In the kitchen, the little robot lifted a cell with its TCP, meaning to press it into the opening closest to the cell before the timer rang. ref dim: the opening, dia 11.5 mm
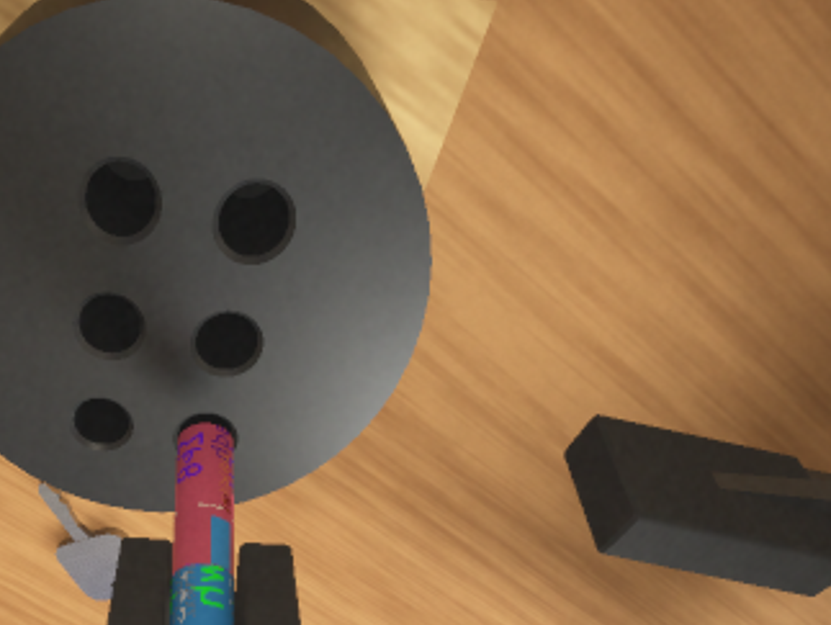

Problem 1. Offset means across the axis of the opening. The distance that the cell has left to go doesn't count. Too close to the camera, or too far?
Too close.

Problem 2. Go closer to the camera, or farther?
Farther.

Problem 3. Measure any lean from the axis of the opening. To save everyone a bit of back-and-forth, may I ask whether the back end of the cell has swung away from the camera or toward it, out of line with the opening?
Away

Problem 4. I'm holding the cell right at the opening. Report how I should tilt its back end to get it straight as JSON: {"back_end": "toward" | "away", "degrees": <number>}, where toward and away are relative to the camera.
{"back_end": "toward", "degrees": 9}
